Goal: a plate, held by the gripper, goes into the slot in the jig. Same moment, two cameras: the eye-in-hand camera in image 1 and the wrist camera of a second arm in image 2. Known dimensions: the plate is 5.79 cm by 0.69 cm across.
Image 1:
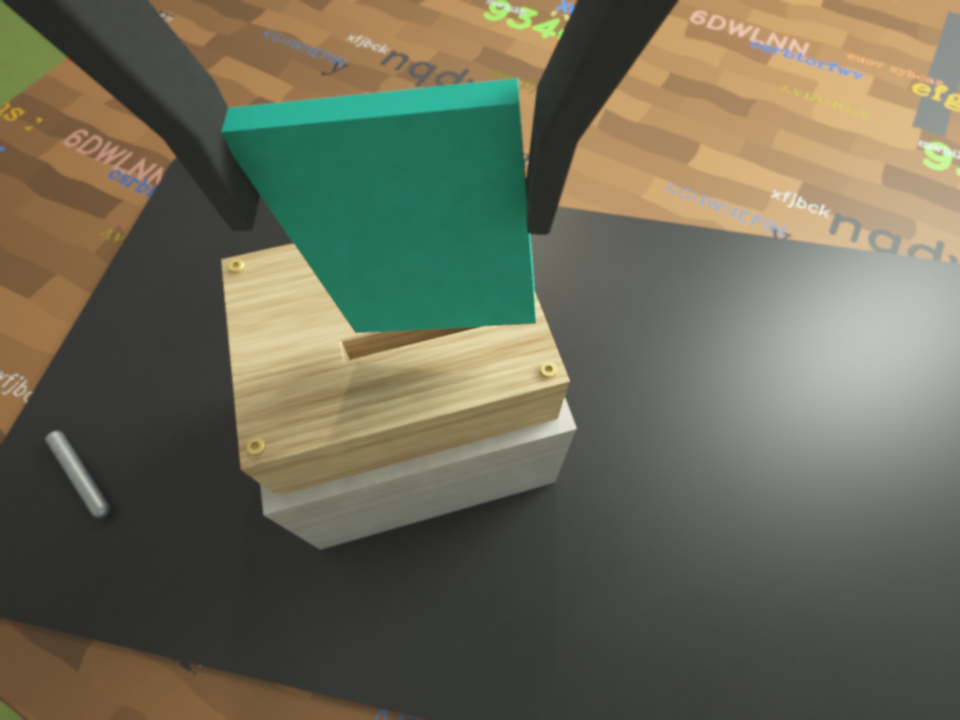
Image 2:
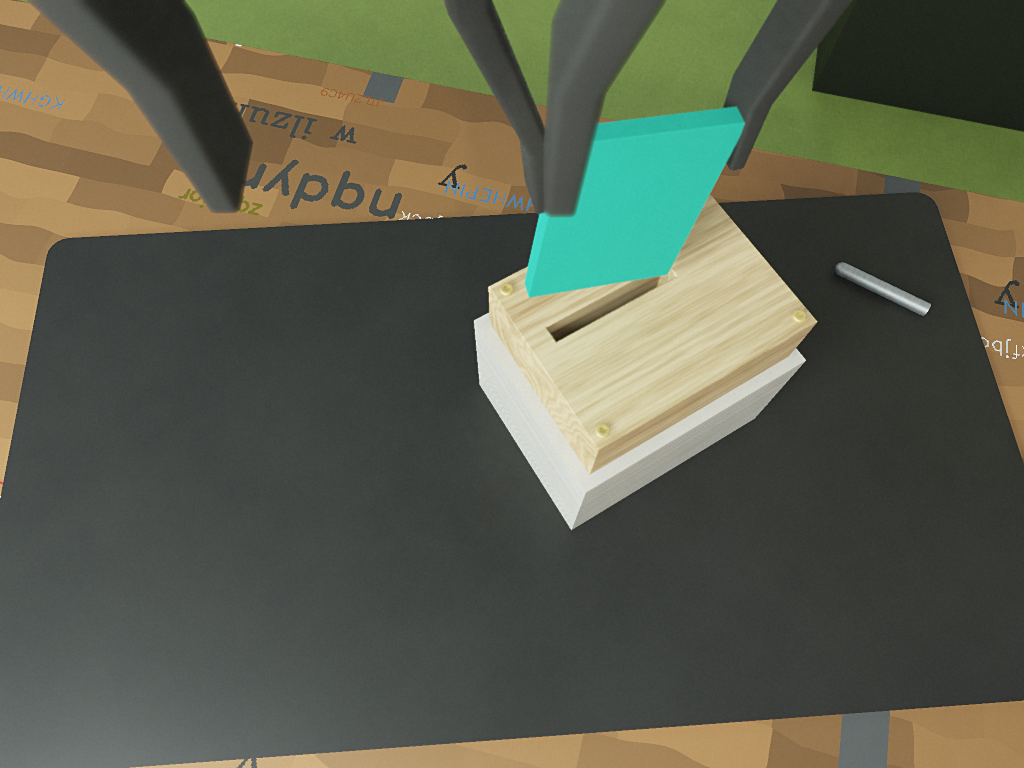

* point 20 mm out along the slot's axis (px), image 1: (421, 297)
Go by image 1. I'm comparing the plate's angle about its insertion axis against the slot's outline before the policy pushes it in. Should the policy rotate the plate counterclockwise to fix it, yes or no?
Yes.
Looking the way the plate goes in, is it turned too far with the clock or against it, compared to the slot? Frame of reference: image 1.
With it
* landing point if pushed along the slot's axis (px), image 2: (593, 296)
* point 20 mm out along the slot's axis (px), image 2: (618, 276)
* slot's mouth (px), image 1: (427, 329)
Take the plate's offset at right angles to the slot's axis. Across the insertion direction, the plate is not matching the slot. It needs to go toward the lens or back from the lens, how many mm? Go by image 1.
Back from the lens, 5.3 mm.
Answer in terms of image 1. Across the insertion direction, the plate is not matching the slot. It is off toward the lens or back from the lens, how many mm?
Toward the lens, 5.3 mm.
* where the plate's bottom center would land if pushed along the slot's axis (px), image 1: (447, 340)
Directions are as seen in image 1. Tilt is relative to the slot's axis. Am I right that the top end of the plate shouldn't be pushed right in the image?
No
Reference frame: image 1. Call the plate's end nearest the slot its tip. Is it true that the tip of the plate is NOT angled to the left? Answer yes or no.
yes
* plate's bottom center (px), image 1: (444, 319)
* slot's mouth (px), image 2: (612, 301)
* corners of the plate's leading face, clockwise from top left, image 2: (524, 283), (661, 260), (667, 275), (528, 298)
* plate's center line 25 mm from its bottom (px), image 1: (428, 275)
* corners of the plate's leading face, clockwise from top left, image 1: (357, 315), (535, 305), (536, 324), (355, 333)
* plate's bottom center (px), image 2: (596, 279)
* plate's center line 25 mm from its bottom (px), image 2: (611, 241)
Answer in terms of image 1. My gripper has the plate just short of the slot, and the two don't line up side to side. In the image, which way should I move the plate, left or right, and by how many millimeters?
Left, 6.0 mm
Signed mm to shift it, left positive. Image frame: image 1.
6.0 mm
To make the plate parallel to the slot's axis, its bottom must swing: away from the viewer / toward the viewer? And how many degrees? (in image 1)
0.4° toward
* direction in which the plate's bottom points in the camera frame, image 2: [-0.11, 0.43, 0.90]
